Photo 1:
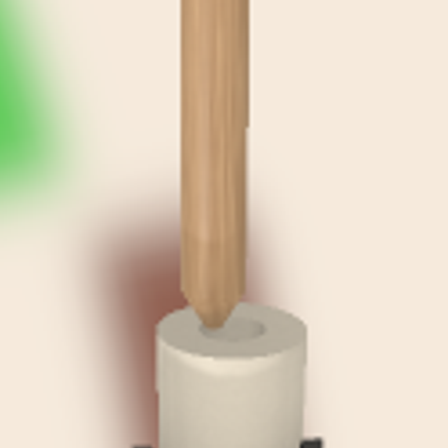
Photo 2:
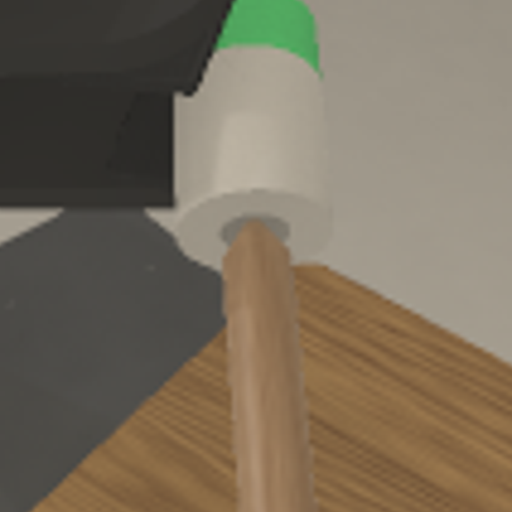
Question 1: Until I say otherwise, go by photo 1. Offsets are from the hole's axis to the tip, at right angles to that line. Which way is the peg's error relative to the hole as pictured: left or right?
Left
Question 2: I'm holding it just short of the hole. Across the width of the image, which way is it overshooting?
To the left.
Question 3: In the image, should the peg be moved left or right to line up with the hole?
Right
